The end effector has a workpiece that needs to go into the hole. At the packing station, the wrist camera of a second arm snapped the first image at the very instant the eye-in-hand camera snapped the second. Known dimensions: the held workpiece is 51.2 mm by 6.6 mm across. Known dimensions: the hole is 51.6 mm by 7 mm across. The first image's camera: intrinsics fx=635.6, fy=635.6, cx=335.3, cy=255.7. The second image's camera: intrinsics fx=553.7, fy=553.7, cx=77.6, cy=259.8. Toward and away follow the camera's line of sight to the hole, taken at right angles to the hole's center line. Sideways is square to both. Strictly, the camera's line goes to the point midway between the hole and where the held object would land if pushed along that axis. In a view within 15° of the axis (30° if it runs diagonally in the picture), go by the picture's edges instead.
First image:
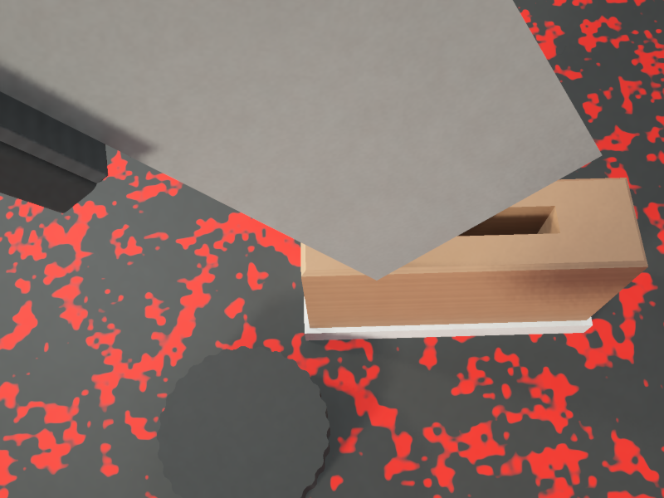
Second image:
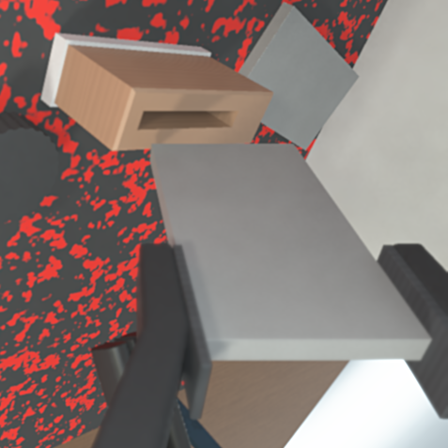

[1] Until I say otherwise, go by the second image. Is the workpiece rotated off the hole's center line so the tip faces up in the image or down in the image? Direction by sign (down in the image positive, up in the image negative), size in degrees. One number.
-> -14
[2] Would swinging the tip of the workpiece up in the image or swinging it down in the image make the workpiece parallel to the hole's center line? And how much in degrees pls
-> 14° down
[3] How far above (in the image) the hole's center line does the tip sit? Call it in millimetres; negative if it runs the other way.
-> -3
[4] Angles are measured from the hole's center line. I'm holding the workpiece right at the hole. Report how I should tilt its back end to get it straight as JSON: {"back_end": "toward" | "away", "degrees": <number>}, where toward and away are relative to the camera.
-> {"back_end": "away", "degrees": 31}
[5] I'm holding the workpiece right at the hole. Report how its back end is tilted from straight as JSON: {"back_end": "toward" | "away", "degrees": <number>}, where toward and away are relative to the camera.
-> {"back_end": "toward", "degrees": 31}
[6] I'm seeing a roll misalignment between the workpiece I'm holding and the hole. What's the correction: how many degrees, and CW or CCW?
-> 15° CW
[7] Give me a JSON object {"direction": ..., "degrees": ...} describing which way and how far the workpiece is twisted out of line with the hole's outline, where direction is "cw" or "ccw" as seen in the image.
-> {"direction": "ccw", "degrees": 15}
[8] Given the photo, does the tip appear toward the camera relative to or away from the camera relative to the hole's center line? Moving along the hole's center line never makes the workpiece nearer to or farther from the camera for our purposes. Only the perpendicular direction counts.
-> Away
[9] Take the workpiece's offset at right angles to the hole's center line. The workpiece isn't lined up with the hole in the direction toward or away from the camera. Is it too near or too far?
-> Too far
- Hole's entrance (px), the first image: [445, 222]
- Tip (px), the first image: [475, 210]
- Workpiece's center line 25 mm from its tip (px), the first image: [418, 160]
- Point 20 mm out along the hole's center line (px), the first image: [460, 178]
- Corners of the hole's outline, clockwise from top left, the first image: [332, 212], [555, 205], [560, 233], [333, 239]
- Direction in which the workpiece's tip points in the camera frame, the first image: [0.56, 0.29, 0.78]
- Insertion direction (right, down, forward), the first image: [0.01, 0.40, 0.92]
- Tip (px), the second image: [220, 151]
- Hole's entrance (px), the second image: [191, 119]
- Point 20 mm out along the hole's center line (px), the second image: [229, 145]
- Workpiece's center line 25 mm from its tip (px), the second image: [236, 185]
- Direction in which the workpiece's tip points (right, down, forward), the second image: [0.00, -0.61, 0.80]
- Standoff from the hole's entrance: 16 mm
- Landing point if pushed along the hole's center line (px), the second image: [192, 132]
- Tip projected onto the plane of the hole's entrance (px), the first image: [461, 242]
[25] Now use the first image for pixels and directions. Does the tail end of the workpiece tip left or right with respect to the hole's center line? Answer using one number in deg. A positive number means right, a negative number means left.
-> -30
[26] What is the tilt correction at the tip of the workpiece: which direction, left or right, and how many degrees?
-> Left, 30°
